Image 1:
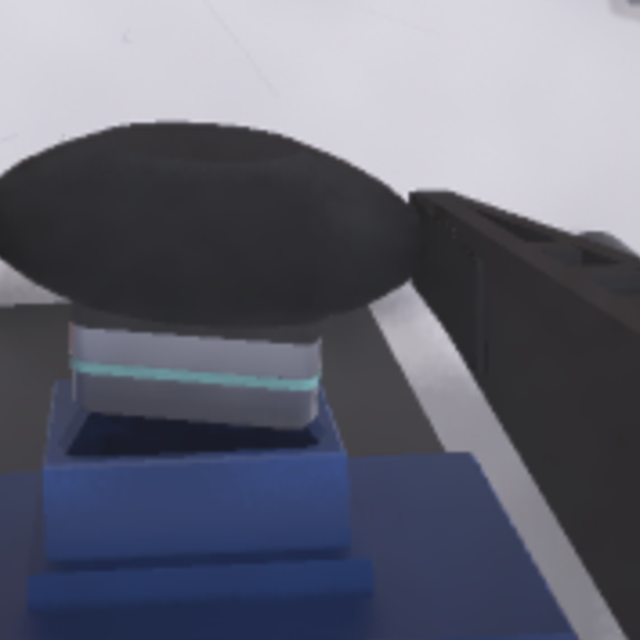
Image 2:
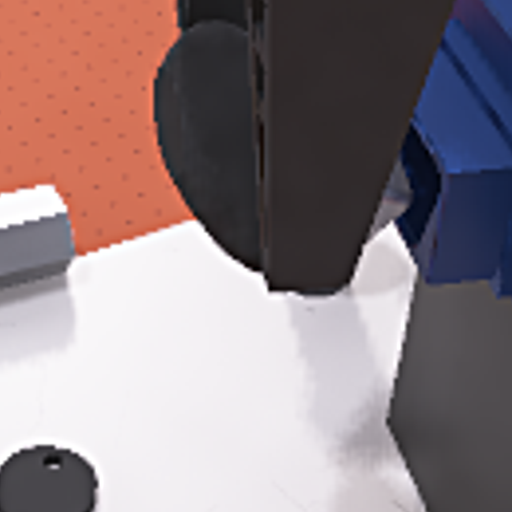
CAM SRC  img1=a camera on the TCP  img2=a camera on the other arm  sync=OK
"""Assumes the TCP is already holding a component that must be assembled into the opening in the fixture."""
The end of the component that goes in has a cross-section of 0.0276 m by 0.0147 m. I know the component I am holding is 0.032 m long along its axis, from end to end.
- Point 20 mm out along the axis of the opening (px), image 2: (264, 173)
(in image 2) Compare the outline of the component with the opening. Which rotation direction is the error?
Clockwise
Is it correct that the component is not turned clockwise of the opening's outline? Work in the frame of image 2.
No
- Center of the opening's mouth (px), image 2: (396, 161)
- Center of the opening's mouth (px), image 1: (189, 413)
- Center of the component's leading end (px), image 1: (195, 373)
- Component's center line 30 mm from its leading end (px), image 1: (199, 160)
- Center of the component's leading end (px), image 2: (367, 169)
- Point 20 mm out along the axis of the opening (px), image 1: (182, 243)
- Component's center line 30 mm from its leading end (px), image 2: (183, 125)
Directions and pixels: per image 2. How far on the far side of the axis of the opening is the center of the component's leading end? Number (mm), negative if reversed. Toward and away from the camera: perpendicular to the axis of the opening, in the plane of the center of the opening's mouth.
2
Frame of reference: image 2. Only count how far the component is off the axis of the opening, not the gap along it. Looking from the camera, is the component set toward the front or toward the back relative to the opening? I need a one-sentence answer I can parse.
It is set toward the back.
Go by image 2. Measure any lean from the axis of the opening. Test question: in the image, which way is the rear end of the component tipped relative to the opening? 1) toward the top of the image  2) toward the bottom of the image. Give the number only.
1
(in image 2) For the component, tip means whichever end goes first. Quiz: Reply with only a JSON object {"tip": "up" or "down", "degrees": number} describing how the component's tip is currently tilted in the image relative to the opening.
{"tip": "down", "degrees": 16}
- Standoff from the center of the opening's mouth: 4 mm
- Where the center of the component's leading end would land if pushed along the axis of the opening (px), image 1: (197, 405)
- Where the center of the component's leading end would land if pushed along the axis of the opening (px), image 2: (392, 166)
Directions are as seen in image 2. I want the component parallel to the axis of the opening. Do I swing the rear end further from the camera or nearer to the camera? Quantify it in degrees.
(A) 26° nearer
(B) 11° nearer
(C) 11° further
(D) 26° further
C
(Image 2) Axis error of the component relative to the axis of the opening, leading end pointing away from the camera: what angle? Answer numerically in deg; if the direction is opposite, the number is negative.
11
